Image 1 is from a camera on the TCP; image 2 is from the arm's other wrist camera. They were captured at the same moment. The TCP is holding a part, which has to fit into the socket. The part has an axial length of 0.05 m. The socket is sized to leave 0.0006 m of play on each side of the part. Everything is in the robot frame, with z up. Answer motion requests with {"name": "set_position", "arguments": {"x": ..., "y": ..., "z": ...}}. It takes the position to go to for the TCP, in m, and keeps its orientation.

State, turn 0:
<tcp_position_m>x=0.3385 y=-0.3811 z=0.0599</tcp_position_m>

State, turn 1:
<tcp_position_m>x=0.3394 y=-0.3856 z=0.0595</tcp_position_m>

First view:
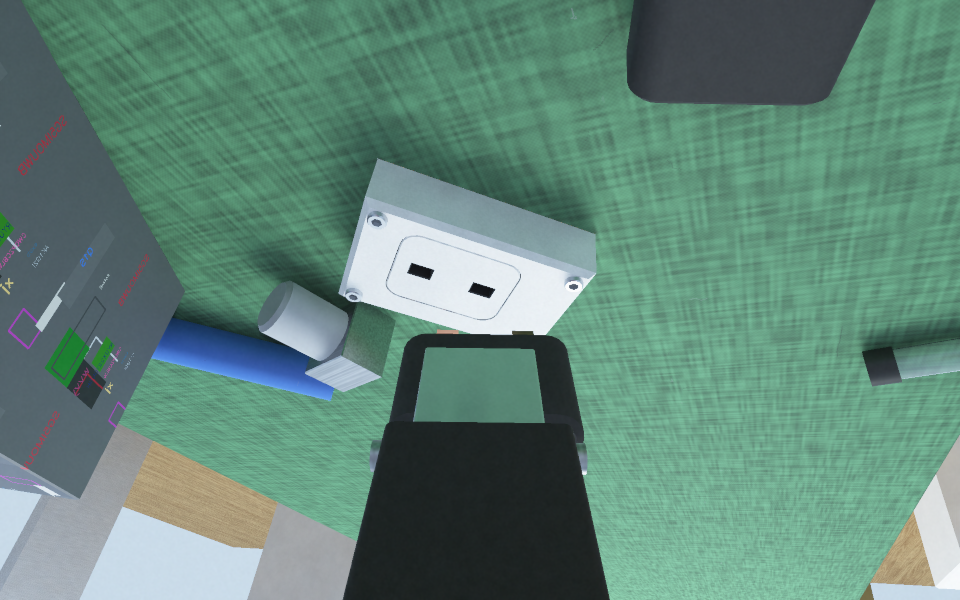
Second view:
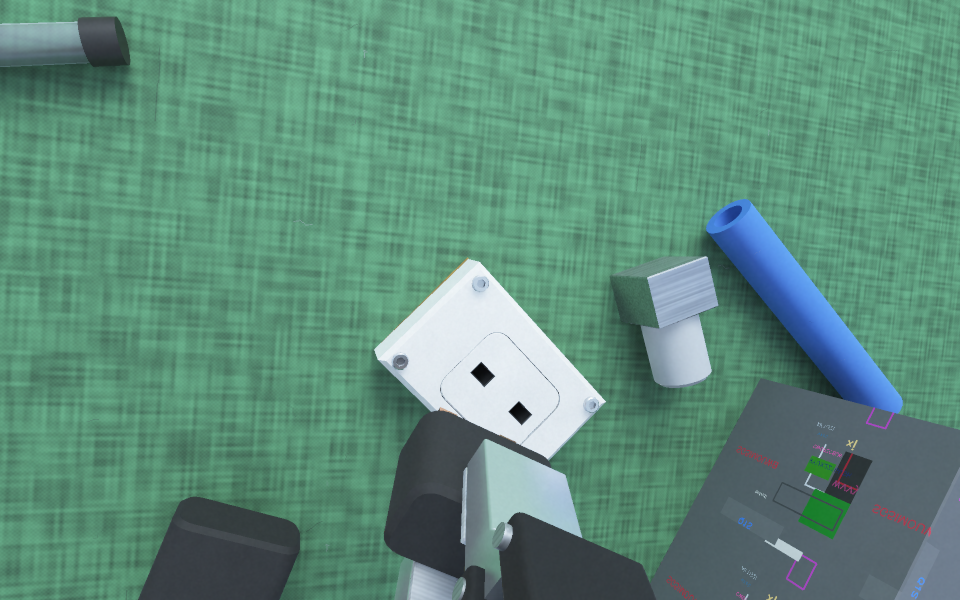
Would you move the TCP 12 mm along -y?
{"name": "set_position", "arguments": {"x": 0.3394, "y": -0.3976, "z": 0.0595}}
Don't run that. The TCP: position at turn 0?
x=0.3385 y=-0.3811 z=0.0599
